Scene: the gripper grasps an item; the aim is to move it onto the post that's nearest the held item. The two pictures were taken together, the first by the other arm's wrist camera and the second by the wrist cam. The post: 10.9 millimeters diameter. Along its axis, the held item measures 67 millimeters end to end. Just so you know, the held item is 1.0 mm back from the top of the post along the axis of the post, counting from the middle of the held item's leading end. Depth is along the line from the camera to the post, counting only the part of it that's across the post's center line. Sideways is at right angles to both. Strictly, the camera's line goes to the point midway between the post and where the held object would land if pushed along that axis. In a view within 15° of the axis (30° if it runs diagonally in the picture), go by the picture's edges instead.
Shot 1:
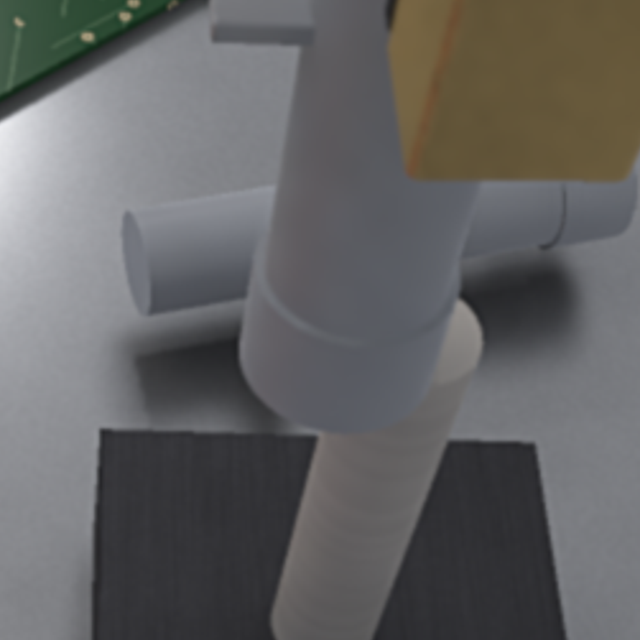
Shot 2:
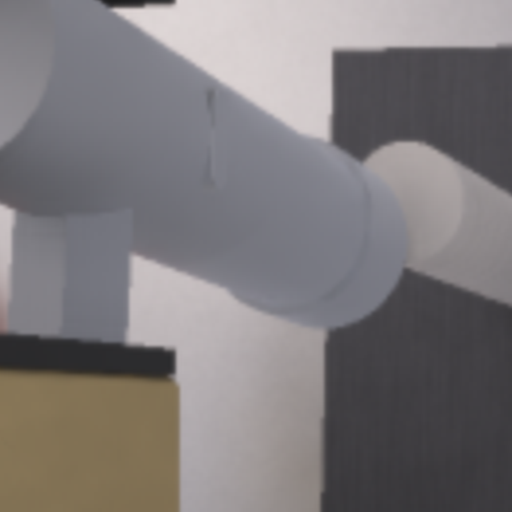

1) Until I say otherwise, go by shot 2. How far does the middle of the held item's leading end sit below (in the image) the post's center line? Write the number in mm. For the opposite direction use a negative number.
6

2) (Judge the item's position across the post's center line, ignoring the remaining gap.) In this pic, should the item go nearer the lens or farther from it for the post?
Nearer

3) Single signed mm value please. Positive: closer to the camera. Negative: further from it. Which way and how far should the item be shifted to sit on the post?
5

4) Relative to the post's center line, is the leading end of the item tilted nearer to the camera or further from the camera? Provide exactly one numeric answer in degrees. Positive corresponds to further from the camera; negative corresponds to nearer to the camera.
-1

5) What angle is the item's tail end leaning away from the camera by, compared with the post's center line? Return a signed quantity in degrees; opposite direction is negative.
1
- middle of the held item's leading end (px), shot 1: (335, 359)
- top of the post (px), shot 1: (415, 333)
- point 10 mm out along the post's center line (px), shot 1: (442, 251)
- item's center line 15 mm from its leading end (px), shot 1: (367, 225)
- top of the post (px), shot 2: (405, 202)
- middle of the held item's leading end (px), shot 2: (326, 243)
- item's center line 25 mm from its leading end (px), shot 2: (222, 191)
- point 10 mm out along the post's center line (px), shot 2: (372, 186)
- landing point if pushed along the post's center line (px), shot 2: (329, 244)
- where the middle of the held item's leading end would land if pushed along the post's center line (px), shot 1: (333, 367)
